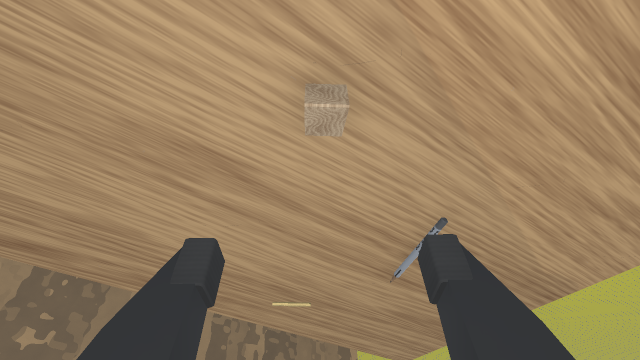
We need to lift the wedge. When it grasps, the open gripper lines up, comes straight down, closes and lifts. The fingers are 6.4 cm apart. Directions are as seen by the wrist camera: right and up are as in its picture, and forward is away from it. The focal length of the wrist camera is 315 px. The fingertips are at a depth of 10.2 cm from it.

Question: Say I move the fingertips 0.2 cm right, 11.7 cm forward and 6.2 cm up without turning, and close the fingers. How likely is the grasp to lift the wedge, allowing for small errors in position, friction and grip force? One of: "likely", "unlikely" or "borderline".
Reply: borderline

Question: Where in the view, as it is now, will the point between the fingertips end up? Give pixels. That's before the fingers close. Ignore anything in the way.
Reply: [323, 122]

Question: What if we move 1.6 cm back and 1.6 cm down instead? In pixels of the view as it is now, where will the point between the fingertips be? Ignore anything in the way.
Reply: [319, 320]

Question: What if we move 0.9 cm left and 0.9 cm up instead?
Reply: [294, 221]

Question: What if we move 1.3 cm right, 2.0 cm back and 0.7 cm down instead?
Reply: [371, 292]

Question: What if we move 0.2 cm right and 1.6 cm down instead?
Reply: [326, 297]

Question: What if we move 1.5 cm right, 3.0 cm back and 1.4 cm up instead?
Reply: [387, 215]
